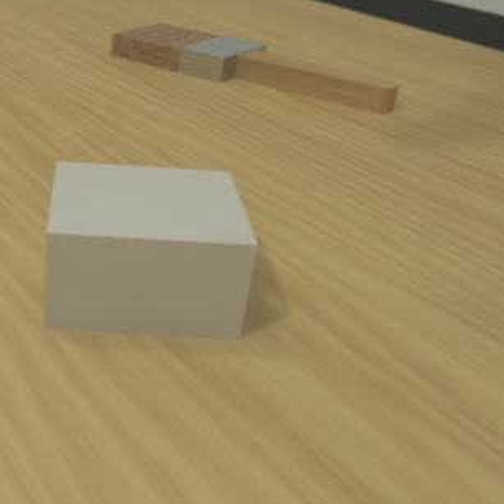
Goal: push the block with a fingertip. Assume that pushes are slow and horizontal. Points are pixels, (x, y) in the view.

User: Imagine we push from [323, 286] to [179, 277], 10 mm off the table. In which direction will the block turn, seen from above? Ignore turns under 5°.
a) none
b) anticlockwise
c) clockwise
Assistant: c

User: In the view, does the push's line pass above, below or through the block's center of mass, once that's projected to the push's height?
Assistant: Below it

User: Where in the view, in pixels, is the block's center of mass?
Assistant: [142, 245]

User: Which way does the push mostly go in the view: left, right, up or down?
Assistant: left
